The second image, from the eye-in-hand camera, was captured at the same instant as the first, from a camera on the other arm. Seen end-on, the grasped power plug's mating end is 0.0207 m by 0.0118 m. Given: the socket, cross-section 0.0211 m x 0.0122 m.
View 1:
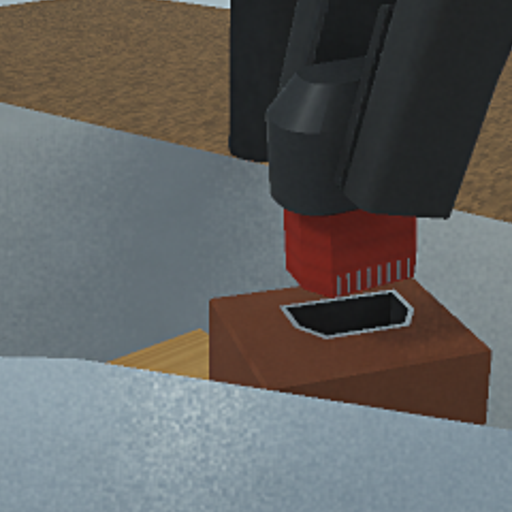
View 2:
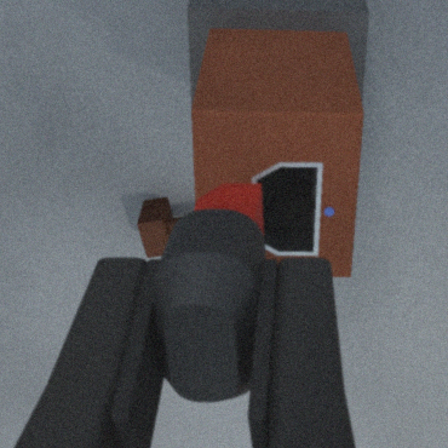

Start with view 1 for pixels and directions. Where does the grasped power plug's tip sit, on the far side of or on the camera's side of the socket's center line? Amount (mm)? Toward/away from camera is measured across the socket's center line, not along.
Camera's side, 11 mm

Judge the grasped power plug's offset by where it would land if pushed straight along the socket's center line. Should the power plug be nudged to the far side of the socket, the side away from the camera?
Yes

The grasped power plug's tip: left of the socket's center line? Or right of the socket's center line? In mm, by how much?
Right, 1 mm

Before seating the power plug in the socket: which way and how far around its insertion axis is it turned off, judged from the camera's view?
counterclockwise 3°

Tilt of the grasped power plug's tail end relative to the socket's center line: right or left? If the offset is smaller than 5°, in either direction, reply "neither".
neither

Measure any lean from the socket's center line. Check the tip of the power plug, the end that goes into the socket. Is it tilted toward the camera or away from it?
Away from it

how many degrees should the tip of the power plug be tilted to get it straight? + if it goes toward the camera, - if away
+6°
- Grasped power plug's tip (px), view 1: (357, 271)
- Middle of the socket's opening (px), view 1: (352, 314)
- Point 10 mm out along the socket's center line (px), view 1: (354, 263)
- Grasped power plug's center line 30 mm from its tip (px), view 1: (355, 101)
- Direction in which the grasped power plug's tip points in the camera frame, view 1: [0.02, 0.93, 0.37]
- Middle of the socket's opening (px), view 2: (286, 210)
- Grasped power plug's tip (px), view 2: (232, 232)
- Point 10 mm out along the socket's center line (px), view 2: (286, 239)
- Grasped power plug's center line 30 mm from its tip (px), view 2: (207, 332)
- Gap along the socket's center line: 13 mm
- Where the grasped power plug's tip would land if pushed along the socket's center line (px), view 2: (235, 194)
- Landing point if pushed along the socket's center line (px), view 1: (354, 344)
